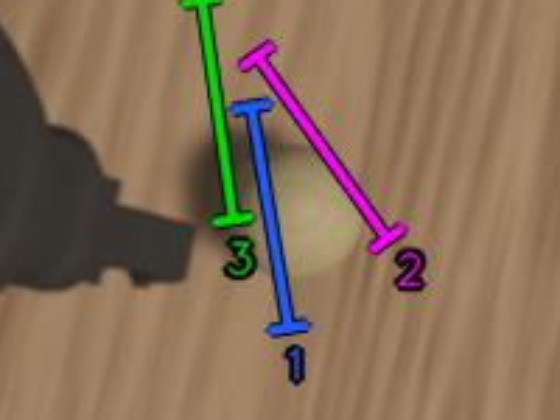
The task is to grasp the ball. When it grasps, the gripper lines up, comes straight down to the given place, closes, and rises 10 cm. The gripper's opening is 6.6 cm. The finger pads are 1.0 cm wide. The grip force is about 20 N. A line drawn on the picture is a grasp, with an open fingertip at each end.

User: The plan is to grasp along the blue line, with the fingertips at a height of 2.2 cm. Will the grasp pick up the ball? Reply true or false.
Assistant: true
